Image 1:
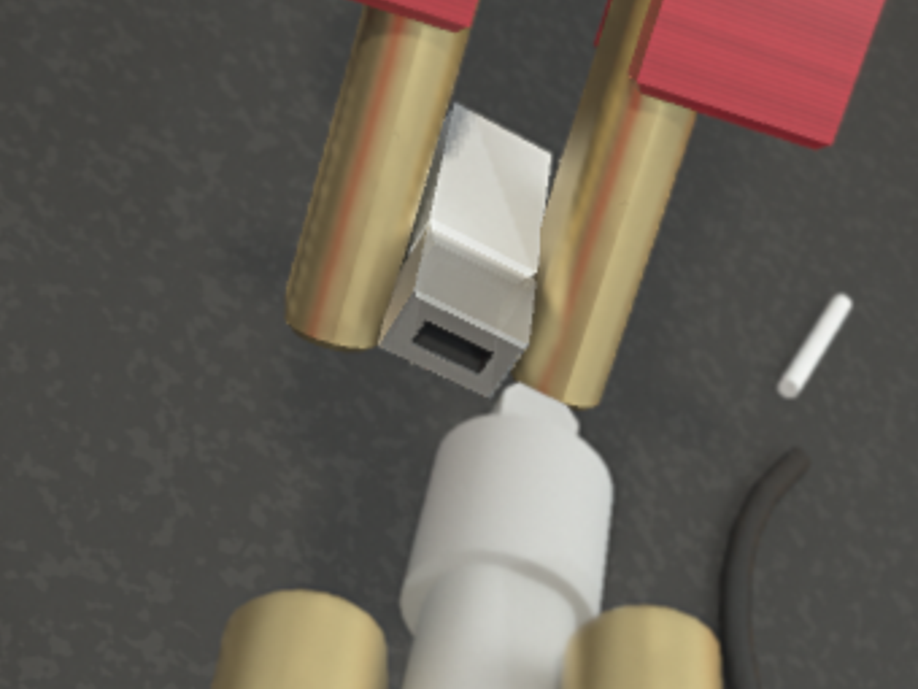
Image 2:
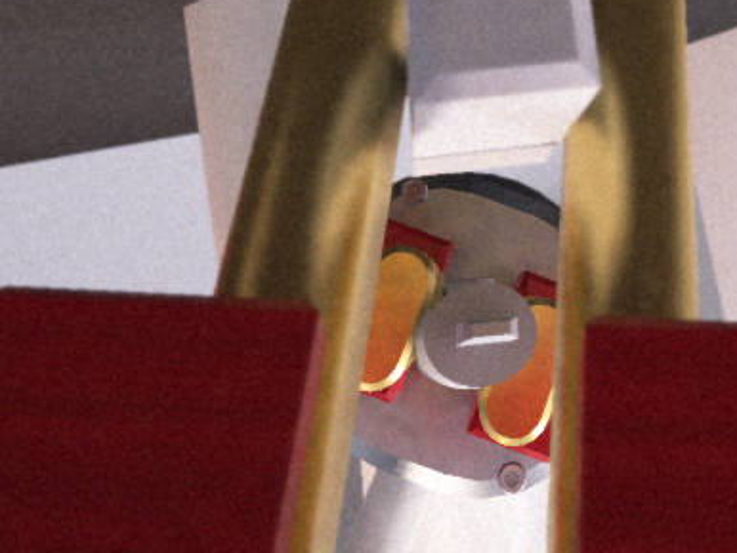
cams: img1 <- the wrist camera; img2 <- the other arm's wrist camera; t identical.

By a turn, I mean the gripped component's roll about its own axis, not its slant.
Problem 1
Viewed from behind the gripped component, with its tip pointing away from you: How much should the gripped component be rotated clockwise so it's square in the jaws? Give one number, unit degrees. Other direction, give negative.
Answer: -25
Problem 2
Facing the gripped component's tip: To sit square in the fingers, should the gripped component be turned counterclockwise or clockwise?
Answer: clockwise
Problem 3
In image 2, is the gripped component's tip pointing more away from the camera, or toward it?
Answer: toward
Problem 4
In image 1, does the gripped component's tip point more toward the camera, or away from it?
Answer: away
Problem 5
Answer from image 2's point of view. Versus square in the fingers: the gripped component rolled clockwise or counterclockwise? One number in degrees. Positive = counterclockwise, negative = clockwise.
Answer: 25
